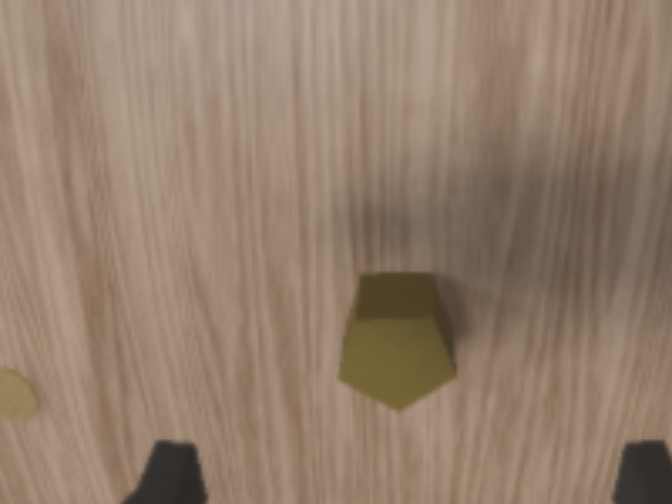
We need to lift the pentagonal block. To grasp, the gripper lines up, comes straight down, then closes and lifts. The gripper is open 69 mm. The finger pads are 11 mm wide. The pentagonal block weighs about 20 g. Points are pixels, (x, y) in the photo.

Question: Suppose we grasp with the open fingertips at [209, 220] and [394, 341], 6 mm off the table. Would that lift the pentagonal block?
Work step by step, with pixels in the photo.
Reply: Way in: a finger hits the pentagonal block at [408, 369].
Answer: No
